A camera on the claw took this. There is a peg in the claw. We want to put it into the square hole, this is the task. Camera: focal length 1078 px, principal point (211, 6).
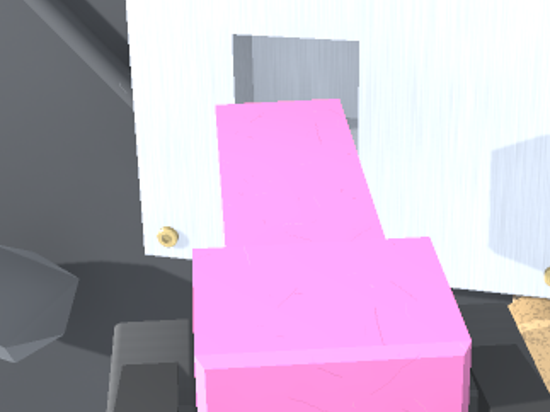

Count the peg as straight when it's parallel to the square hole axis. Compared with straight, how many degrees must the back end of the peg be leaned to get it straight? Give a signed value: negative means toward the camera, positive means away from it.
+6°
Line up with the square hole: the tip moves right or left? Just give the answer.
left
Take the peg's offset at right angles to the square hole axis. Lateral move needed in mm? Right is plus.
-1.1 mm
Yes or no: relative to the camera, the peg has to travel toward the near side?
Yes
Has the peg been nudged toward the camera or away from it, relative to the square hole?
Away from it
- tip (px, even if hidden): (278, 155)
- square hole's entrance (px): (295, 96)
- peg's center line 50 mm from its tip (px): (312, 344)
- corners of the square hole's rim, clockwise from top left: (232, 34), (359, 41), (358, 157), (236, 147)
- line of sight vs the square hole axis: 27 degrees
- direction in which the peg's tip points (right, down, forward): [-0.03, -0.34, 0.94]
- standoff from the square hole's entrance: 20.1 mm
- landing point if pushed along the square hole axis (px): (299, 103)
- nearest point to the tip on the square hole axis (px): (274, 146)
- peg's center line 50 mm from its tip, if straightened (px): (201, 343)
